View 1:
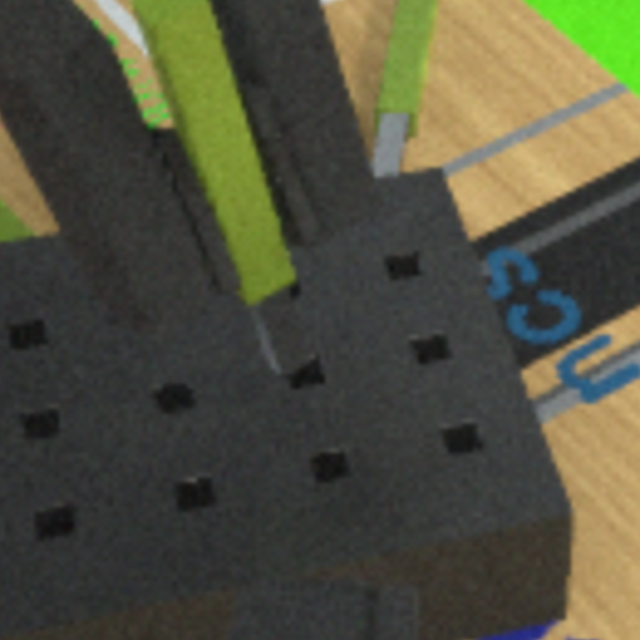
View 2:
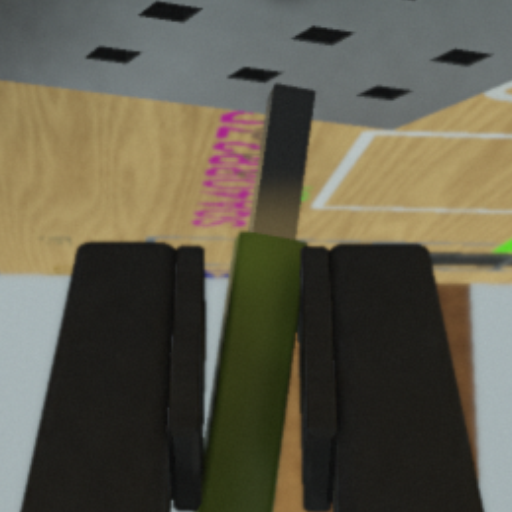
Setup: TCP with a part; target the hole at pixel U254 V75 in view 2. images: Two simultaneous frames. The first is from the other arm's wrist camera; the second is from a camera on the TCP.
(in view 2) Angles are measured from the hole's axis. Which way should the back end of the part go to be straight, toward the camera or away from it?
Away from the camera, by 4°.
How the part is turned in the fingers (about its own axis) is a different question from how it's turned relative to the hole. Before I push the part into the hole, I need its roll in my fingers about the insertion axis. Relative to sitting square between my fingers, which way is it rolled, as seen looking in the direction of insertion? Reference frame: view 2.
Clockwise
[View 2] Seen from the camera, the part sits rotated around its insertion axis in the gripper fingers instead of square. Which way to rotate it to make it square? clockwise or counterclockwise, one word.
counterclockwise
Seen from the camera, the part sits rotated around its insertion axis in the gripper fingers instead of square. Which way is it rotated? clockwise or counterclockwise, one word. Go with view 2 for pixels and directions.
clockwise
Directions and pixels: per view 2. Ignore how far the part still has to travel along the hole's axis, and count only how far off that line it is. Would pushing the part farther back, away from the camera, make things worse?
No
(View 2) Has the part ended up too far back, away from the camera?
No
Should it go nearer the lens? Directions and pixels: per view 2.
No
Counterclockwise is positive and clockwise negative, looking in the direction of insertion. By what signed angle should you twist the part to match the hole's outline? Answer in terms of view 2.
-18°
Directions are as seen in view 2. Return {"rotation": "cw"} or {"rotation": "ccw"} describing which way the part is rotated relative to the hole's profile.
{"rotation": "ccw"}
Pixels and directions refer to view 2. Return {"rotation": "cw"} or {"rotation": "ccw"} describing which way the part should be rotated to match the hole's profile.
{"rotation": "cw"}
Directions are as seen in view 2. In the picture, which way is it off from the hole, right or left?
right
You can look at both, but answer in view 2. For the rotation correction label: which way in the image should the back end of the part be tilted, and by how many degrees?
Right, 8°
